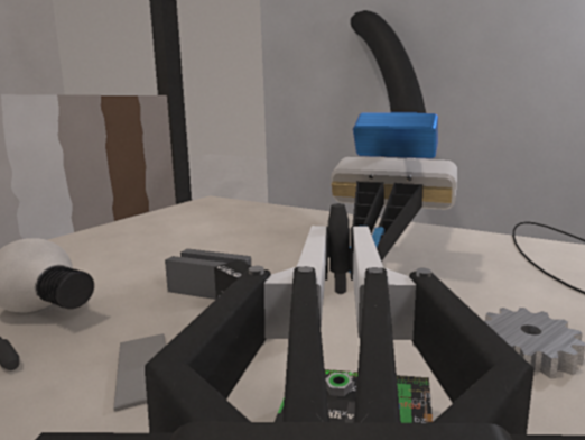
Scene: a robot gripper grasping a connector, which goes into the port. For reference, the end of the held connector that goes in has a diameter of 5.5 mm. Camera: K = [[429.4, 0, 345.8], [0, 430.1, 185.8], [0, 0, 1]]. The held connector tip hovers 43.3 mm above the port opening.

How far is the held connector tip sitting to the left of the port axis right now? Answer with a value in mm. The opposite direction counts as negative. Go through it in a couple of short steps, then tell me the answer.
Tip at [340, 292], port at [338, 380]
Gap along the axis ≈ 43.3 mm
Pushed straight in, it lands at [341, 378]
Its miss has a component of 2.5 px right
Scale that way ≈ 2.14 px/mm
Offset = 2.5 / 2.14 = 1.2 mm
Answer: -1.2
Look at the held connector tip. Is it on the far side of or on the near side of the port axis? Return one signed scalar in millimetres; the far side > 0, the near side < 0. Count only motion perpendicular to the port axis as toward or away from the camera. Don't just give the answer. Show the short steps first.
Tip at [340, 292], port at [338, 380]
Gap along the axis ≈ 43.3 mm
Pushed straight in, it lands at [341, 378]
Its miss has a component of 1.5 px to the far side
Scale that way ≈ 1.37 px/mm
Offset = 1.5 / 1.37 = 1.1 mm
Answer: 1.1
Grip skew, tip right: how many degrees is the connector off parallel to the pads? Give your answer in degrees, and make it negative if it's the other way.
3
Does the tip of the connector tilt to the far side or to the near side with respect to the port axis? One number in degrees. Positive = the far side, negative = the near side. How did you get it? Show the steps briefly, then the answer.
If it were straight, the connector would be seen about 65° from end-on
It's seen about 64° from end-on
Its rear end leans 65 - 64 = 1° to the near side, so its tip points to the far side
Answer: 1
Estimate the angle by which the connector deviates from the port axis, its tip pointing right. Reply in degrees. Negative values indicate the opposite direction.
1
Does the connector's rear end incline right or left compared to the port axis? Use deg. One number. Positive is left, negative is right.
1
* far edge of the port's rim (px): [338, 376]
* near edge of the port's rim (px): [338, 384]
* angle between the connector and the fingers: 89 deg
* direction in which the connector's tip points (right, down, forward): [0.03, 0.98, 0.21]
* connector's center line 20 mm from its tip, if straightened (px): [340, 250]
